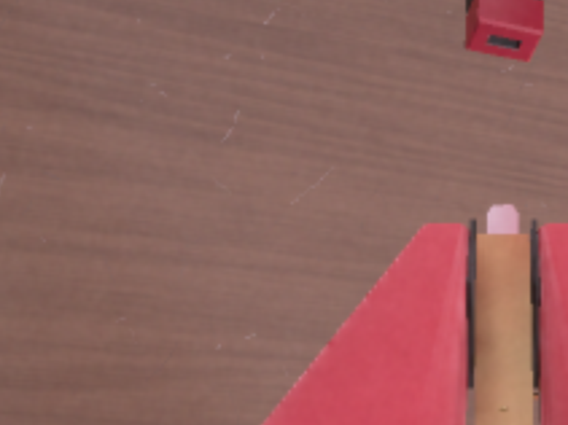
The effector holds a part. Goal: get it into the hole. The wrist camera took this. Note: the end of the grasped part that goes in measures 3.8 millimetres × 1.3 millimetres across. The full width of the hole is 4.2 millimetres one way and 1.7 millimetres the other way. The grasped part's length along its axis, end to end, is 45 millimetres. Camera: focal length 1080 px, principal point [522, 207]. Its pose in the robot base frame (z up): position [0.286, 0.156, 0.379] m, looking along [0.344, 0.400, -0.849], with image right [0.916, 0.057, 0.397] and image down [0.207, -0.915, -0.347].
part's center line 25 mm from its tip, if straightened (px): [502, 398]

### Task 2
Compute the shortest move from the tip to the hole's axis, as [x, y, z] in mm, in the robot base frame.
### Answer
[-0.5, 0.3, 1.7]

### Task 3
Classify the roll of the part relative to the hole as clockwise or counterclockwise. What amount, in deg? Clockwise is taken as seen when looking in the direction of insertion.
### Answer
Can't tell exactly from this view: somewhere between 6 degrees clockwise and 27 degrees counterclockwise. I'd look again from closer, or from another side.

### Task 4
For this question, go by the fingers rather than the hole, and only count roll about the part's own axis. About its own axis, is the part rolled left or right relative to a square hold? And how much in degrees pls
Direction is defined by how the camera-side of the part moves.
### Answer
Can't tell exactly from this view: somewhere between 18 degrees left and 15 degrees right. I'd look again from closer, or from another side.
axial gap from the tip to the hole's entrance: 24.9 mm
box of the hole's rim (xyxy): [487, 35, 521, 49]
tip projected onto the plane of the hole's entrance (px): [502, 51]

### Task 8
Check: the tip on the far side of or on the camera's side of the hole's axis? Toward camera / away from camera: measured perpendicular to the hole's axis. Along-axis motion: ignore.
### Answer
far side

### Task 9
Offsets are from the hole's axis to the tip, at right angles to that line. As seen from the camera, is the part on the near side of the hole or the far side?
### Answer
far

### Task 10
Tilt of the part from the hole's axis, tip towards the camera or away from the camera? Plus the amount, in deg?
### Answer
0 degrees

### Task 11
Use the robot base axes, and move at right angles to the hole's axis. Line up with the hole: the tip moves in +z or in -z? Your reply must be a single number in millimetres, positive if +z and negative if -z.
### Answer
+1.7
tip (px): [502, 206]

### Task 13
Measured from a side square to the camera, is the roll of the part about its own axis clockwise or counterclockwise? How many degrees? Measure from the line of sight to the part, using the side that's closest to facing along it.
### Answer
Hard to tell from this view: probably between 25 degrees clockwise and 8 degrees counterclockwise. I'd look again from closer, or from another side.
